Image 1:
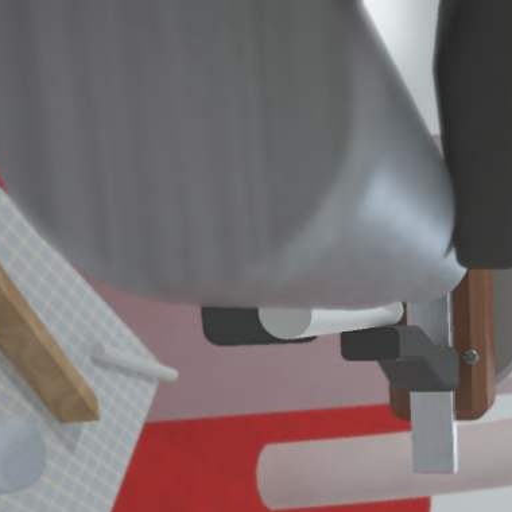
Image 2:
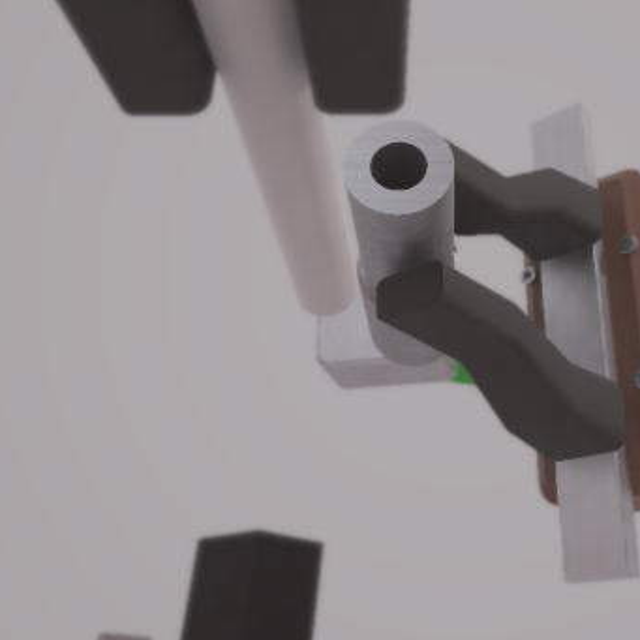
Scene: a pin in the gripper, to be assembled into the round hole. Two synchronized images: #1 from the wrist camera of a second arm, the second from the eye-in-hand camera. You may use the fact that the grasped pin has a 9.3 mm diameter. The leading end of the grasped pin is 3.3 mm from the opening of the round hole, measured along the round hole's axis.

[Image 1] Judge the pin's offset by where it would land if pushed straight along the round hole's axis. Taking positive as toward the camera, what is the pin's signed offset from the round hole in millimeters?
-20.9 mm

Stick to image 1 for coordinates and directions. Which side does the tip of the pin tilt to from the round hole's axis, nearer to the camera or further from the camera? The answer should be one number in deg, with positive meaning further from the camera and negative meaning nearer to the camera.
+1

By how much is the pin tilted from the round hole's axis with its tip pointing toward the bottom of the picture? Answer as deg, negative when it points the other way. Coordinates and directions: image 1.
+1

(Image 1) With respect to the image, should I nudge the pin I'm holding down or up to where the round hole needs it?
up

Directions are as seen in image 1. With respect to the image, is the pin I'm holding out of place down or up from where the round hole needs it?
down

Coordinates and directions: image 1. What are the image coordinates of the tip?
(285, 312)

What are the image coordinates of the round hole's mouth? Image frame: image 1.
(415, 246)

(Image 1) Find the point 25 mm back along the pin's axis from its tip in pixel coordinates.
(332, 310)

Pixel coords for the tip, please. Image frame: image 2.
(326, 287)

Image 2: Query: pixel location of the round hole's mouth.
(398, 166)

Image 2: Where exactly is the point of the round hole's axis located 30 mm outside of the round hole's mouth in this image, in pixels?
(386, 43)

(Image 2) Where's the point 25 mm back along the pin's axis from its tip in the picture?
(303, 201)

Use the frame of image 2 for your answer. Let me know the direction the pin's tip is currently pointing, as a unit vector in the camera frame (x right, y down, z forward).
[-0.03, 0.44, 0.90]

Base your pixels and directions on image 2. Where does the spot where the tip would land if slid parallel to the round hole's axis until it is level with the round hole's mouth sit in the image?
(329, 296)

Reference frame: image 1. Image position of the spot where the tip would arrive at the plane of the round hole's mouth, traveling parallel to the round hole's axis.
(277, 312)

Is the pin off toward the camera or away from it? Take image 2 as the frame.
toward

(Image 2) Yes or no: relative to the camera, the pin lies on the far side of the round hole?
No
